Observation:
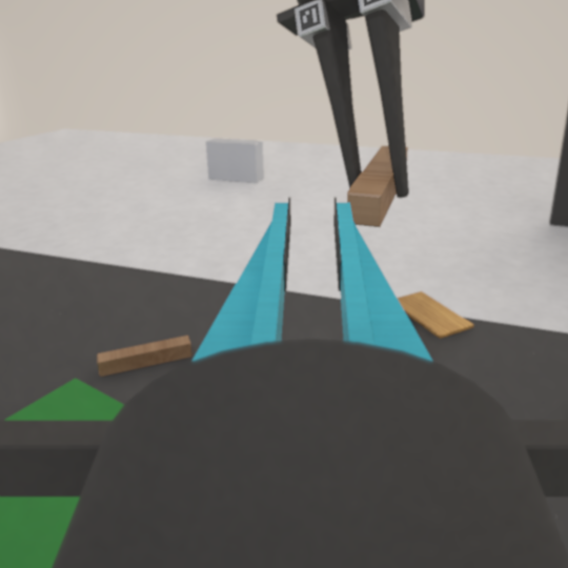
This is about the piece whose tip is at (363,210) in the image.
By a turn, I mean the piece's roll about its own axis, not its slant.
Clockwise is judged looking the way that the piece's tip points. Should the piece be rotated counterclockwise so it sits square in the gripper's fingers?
No
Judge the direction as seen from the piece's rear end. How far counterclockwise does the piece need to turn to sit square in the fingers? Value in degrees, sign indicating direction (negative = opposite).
-18
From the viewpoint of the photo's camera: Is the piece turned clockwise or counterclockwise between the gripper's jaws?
Clockwise
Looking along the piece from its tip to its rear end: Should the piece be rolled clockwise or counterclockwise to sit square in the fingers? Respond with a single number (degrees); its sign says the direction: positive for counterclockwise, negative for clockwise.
18
